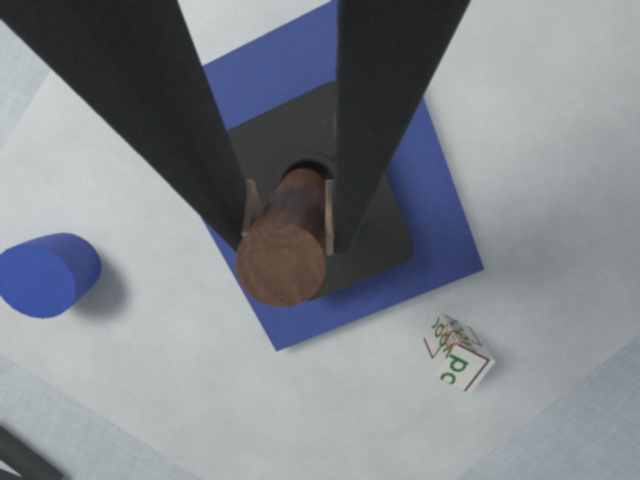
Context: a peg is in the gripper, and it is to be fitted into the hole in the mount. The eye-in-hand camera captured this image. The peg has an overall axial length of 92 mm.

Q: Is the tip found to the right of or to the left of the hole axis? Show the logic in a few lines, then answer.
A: Tip at (303, 191), hole at (308, 187)
Gap along the axis ≈ 10.7 mm
Pushed straight in, it lands at (304, 187)
Its miss has a component of 4.0 px left
Scale that way ≈ 2.07 px/mm
Offset = 4.0 / 2.07 = 1.9 mm
So: Left
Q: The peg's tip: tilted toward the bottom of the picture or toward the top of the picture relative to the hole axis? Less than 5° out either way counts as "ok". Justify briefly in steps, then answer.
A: Tip at (303, 191)
50 mm back along its center line: (294, 219)
If it were straight, that would be at (294, 220)
The difference has a component of 0.5 px toward the top of the picture
At about 2.89 px/mm, that's 0.5 / 2.89 = 0.2 mm
Its rear end leans asin(0.2 / 50) = 0° that way
So: ok
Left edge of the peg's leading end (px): (280, 191)
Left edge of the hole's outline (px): (282, 187)
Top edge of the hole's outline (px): (308, 161)
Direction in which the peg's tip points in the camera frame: [0.00, -0.29, 0.96]
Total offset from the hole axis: 2.0 mm
